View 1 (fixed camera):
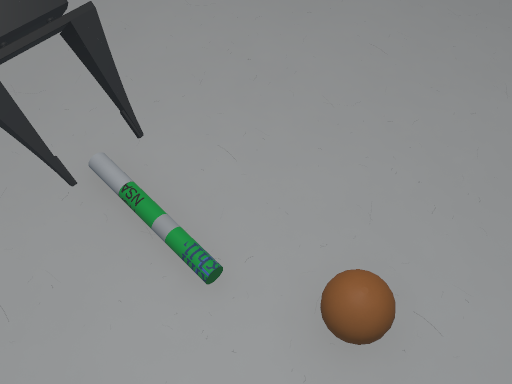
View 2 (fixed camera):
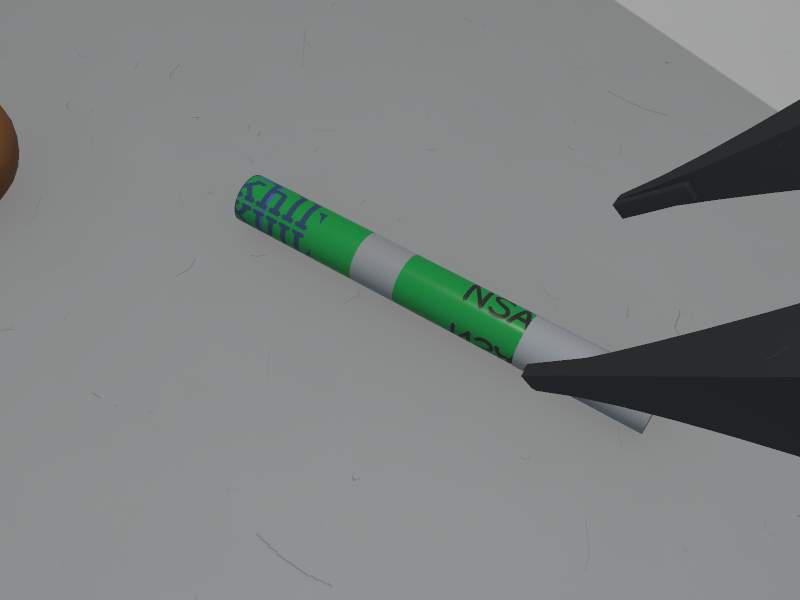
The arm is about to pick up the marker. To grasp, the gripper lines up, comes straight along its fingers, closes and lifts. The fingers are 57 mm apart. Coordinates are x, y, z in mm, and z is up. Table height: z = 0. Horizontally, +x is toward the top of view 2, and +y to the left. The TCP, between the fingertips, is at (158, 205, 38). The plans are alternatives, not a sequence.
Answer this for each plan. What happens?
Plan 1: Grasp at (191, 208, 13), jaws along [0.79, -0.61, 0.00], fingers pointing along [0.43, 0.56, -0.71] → A finger hits the marker on the way in.
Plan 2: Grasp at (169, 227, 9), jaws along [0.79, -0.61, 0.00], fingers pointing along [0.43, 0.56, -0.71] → It's held firmly, and lifts cleanly.
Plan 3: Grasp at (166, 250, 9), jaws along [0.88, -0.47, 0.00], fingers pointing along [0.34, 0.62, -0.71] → It's held firmly, and lifts cleanly.
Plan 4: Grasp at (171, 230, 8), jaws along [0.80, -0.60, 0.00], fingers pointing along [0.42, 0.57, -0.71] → It's held firmly, and lifts cleanly.
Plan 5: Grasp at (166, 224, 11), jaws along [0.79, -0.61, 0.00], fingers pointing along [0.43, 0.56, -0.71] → It's held firmly, and lifts cleanly.
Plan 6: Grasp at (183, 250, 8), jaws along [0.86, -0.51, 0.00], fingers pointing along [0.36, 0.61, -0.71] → It's held firmly, and lifts cleanly.
